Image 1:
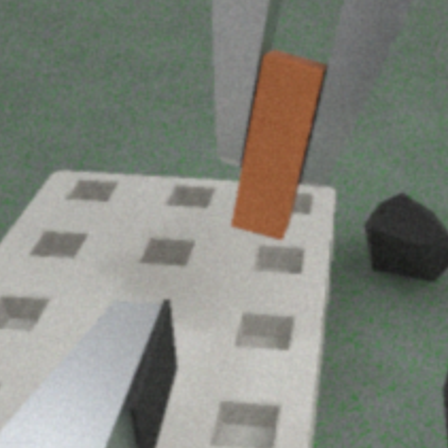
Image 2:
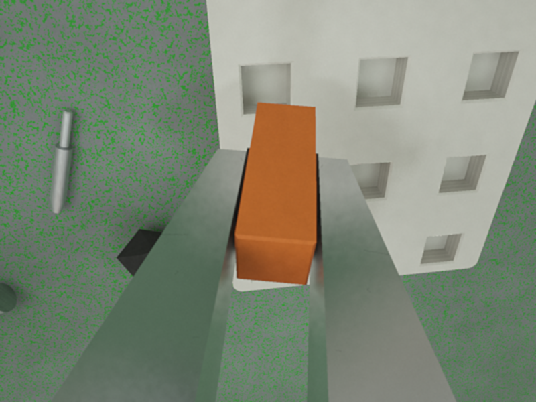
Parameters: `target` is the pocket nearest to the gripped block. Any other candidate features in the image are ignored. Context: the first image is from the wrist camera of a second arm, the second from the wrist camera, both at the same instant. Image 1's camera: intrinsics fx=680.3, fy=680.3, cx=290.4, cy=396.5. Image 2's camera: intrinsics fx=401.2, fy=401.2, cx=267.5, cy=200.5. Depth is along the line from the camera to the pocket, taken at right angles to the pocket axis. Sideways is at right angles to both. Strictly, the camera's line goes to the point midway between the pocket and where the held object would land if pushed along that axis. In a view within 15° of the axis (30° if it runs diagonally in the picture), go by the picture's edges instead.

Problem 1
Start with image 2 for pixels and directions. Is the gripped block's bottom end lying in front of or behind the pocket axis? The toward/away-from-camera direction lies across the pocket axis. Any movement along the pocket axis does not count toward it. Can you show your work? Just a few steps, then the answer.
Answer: Image 2: tip at (284, 126), pocket at (266, 90)
Image 1: tip at (260, 226), pocket at (264, 329)
Let g be the gap along the axis, d the offset away from image 2's camera, and s the offset to the right in image 2
s ≈ 1.1 mm
In image 2 it looks 10.9 mm out along the axis: 0.33 g + 0.94 d - 0.01 s = 10.9
In image 1 it looks 29.9 mm out along the axis: 0.78 g + 0.62 d - 0.12 s = 29.9
Solving: g = 40.6 mm, d = -2.6 mm
=> in front
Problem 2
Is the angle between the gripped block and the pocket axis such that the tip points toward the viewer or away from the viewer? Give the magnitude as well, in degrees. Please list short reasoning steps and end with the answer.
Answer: Tip at (284, 126)
30 mm back along its center line: (277, 206)
If it were straight, that would be at (306, 181)
The difference has a component of 16.9 px away from the viewer
At about 3.77 px/mm, that's 16.9 / 3.77 = 4.5 mm
Its back end leans asin(4.5 / 30) = 9° that way, so its tip points toward the viewer
=> toward, 9°
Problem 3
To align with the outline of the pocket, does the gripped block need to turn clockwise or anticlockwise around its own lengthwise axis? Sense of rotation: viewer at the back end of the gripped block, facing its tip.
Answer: anticlockwise
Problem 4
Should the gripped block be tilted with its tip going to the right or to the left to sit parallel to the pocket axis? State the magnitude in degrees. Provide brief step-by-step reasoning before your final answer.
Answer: Tip at (284, 126)
30 mm back along its center line: (277, 206)
If it were straight, that would be at (306, 181)
The difference has a component of 36.0 px to the left
At about 4.55 px/mm, that's 36.0 / 4.55 = 7.9 mm
Its back end leans asin(7.9 / 30) = 15° that way, so its tip points to the right
=> left, 15°
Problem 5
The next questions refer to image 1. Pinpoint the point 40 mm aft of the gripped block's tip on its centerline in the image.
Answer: (292, 81)
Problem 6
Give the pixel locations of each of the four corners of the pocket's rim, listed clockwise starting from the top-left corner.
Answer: (242, 311), (293, 314), (288, 348), (233, 344)
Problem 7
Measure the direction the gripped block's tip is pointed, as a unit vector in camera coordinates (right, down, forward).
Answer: [-0.23, 0.82, 0.52]
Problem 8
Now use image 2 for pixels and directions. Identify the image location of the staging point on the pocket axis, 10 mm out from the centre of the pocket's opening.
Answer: (270, 99)
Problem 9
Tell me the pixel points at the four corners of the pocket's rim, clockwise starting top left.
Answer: (240, 66), (291, 63), (291, 112), (243, 115)
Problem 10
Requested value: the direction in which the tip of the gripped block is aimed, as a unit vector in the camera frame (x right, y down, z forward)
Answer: [0.08, -0.73, 0.68]
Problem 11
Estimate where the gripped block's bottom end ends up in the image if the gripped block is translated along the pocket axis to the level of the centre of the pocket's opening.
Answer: (267, 82)
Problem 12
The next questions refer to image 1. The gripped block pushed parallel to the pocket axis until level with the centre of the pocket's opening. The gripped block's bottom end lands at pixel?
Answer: (263, 334)
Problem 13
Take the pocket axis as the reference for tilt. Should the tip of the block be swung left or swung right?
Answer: It should be swung right.
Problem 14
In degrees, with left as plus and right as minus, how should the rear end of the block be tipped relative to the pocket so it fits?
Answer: +13°
